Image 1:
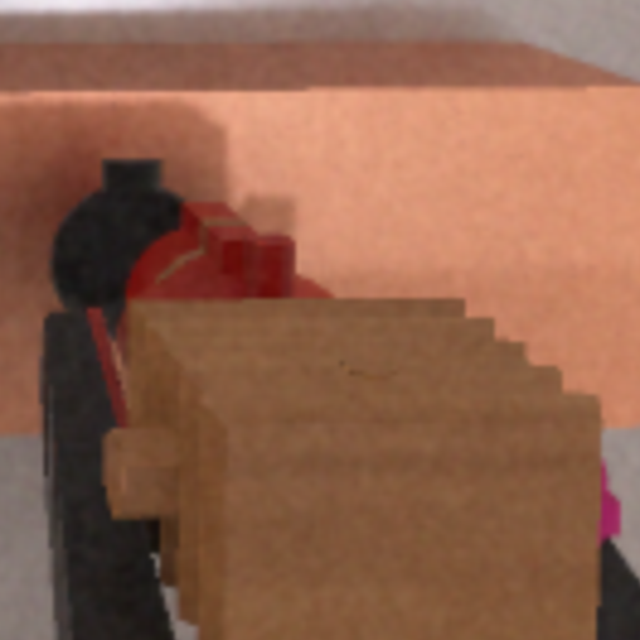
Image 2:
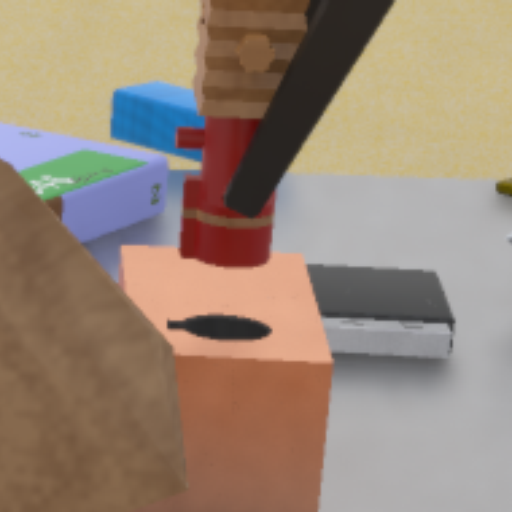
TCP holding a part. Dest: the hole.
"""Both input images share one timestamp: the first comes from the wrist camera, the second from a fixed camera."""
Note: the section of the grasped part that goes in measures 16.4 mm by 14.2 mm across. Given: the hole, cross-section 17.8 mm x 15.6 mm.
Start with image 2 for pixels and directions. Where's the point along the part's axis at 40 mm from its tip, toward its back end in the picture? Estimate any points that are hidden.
(249, 38)

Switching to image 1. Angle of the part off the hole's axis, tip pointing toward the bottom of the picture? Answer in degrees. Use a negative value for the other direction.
0

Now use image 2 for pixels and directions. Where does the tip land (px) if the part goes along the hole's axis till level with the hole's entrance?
(224, 321)

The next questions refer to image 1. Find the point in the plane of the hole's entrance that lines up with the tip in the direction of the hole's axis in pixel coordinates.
(169, 261)

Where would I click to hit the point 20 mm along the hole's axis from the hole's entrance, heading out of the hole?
(180, 324)

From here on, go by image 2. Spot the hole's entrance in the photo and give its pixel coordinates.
(225, 327)

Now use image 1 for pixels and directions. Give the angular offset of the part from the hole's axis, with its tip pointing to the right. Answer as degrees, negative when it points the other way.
0

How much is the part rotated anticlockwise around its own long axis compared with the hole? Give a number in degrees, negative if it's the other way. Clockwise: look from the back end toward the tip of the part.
0

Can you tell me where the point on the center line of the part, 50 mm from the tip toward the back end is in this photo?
(398, 528)

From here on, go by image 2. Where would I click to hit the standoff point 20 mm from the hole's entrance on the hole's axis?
(235, 220)

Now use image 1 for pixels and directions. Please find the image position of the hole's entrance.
(131, 261)

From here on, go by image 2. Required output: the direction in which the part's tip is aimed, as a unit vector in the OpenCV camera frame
[-0.03, 0.93, 0.38]

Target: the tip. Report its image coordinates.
(230, 257)

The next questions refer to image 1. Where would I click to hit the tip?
(199, 297)
